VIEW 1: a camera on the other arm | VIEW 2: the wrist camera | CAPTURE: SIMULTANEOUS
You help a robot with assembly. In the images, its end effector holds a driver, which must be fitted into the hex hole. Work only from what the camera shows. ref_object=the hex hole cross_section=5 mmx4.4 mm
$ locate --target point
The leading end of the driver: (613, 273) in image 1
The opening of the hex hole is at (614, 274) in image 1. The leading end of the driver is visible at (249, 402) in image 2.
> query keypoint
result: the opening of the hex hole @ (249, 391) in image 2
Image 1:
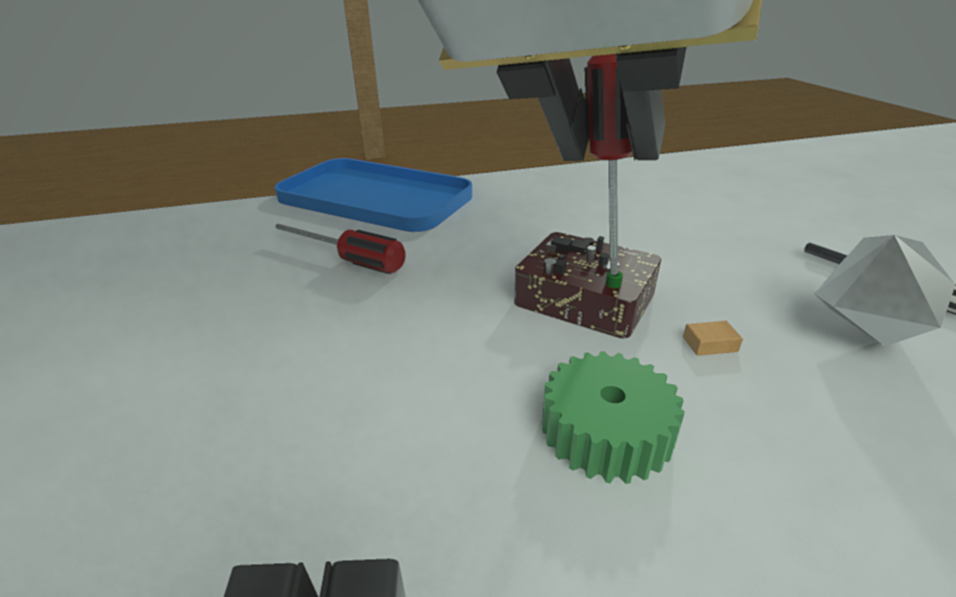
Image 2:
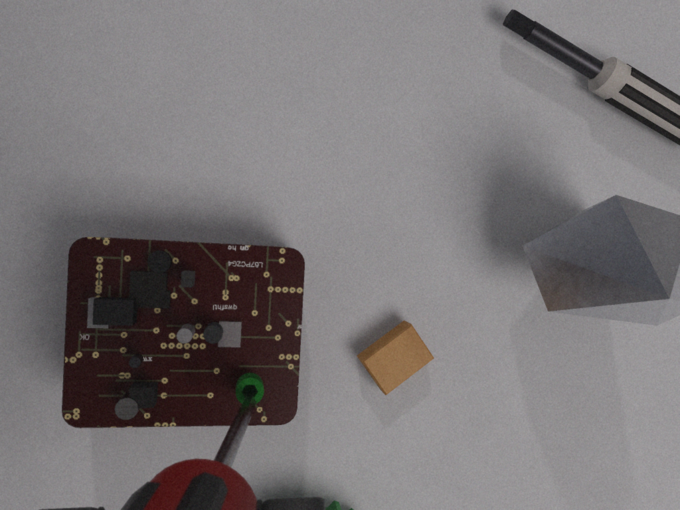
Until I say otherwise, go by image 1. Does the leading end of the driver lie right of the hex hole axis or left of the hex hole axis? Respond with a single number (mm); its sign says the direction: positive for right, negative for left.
-1
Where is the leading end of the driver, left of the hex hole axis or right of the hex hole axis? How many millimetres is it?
Left, 1 mm
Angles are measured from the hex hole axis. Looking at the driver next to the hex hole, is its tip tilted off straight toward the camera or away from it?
Its tip is tilted off toward the camera.
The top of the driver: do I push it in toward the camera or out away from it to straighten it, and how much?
In toward the camera, 2 degrees
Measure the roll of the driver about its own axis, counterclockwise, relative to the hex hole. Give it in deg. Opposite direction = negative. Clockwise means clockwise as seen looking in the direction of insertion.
4
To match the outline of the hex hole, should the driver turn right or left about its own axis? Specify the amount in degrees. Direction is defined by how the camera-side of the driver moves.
Left, 4 degrees
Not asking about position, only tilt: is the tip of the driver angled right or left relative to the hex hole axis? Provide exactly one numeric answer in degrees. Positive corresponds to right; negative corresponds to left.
8
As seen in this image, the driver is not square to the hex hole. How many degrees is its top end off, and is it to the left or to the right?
8 degrees, to the left
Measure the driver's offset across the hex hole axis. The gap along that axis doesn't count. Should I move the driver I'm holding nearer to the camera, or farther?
I should move it farther.
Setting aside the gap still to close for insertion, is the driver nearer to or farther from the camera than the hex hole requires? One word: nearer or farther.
nearer
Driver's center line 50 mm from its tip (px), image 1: (613, 180)
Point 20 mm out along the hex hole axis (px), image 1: (620, 240)
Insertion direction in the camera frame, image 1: [0.01, 0.83, 0.55]
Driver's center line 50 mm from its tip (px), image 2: (215, 479)
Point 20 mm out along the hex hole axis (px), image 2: (250, 414)
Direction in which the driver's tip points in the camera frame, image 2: [-0.05, -0.02, 1.00]
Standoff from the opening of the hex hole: 2 mm
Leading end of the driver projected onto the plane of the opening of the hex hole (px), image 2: (249, 400)
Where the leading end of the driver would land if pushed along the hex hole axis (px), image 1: (613, 276)
